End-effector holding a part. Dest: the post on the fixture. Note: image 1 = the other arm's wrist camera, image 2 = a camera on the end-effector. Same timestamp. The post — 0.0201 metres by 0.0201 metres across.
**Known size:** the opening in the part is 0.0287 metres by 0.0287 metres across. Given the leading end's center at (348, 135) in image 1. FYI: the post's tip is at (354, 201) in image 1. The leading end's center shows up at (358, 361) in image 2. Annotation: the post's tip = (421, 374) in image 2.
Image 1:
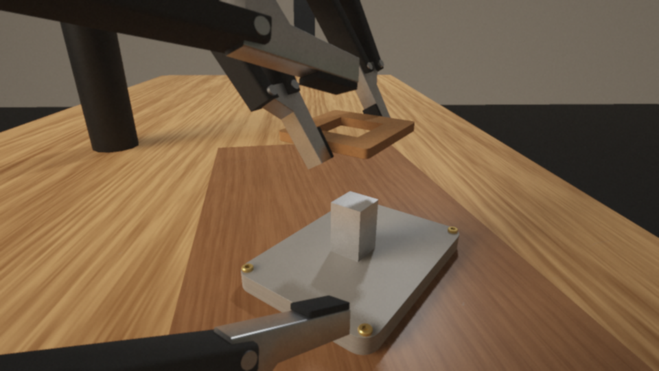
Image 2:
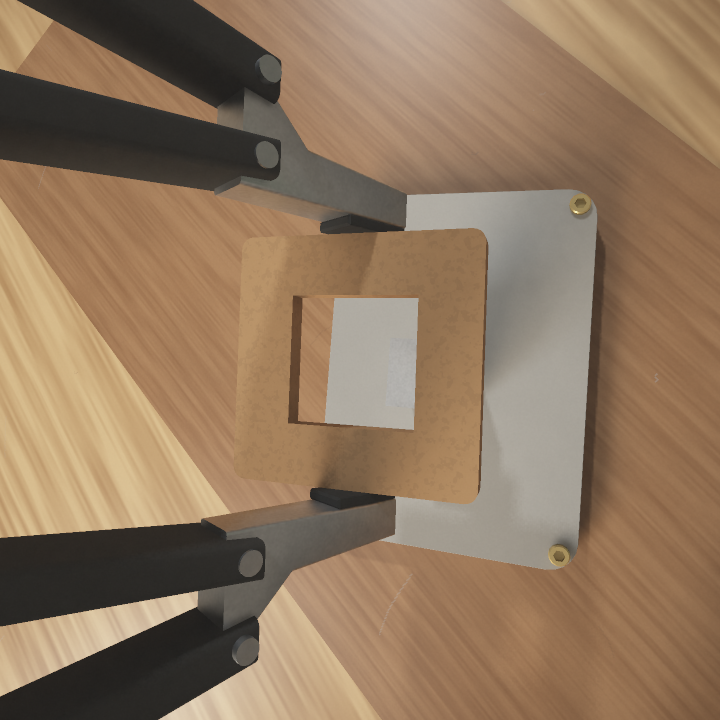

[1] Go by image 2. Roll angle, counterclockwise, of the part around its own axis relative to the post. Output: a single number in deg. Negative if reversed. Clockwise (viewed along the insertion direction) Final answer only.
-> 2
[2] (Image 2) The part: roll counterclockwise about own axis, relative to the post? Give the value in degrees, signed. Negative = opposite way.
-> 2
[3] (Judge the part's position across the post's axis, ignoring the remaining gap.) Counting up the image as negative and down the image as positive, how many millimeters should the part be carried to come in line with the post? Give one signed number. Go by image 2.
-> +1.8 mm
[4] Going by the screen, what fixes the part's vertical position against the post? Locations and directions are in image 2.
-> Bring it lower
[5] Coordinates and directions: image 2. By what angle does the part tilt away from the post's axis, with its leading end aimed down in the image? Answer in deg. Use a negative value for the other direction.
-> -2
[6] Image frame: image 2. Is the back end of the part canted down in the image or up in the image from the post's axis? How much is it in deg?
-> down, 2°
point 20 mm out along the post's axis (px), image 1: (356, 169)
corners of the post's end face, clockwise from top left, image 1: (331, 202), (350, 191), (378, 199), (360, 212)
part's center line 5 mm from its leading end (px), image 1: (348, 126)
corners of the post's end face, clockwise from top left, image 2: (390, 337), (458, 341), (453, 412), (385, 405)
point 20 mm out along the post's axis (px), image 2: (405, 371)
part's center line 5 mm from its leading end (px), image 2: (351, 361)
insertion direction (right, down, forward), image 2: [0.31, 0.06, 0.95]
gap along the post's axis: 38.1 mm
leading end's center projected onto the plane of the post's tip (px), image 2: (399, 368)
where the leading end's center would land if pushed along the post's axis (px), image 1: (346, 197)
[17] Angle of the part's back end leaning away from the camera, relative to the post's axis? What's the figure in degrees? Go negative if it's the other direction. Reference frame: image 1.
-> -2
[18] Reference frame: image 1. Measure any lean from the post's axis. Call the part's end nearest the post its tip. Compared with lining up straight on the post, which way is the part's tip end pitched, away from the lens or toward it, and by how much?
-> Away from the lens, 2°
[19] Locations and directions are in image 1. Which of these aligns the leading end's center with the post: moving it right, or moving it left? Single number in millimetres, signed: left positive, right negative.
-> -4.9
